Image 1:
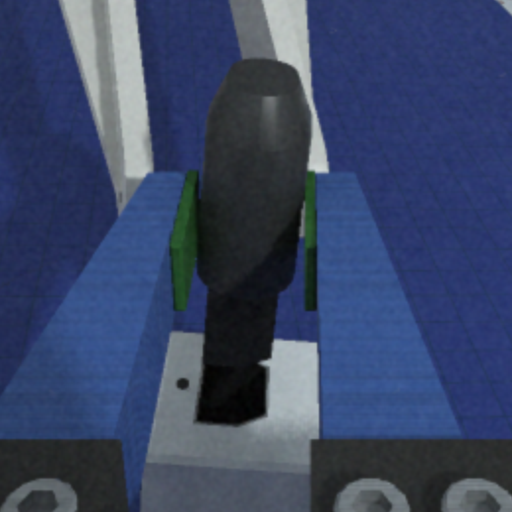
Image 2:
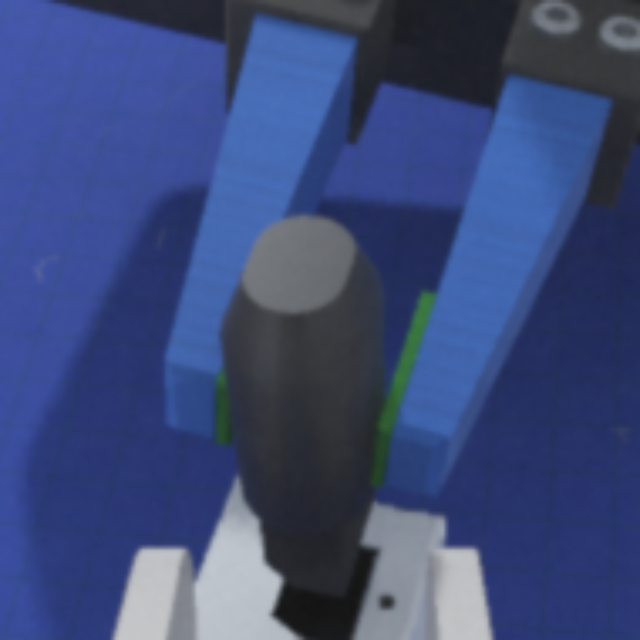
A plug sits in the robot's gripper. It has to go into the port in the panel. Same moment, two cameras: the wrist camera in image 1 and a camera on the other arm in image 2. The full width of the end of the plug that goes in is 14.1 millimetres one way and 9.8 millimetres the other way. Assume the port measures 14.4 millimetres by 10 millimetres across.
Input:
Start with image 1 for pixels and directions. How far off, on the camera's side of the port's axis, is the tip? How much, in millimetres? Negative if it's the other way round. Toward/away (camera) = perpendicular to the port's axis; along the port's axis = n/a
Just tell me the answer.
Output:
0.0

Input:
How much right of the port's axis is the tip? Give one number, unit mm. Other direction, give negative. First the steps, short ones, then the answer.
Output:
Tip at x=239, y=334, port at x=233, y=388
Gap along the axis ≈ 10.4 mm
Pushed straight in, it lands at x=233, y=388
Its miss has a component of 0.3 px right
Scale that way ≈ 6.54 px/mm
Offset = 0.3 / 6.54 = 0.0 mm
So: 0.0

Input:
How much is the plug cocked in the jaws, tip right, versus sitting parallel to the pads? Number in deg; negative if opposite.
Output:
-6

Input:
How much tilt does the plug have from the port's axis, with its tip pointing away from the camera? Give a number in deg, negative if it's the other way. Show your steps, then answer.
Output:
If it were straight, the plug would be seen about 50° from end-on
It's seen about 50° from end-on
Its back end leans 50 - 50 = 0°
So: 0
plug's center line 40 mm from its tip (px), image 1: x=262, y=90
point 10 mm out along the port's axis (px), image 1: x=238, y=336
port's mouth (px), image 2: x=322, y=589
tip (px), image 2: x=318, y=538
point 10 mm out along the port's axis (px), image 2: x=318, y=540
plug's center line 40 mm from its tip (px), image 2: x=300, y=279
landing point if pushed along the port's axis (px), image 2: x=322, y=589
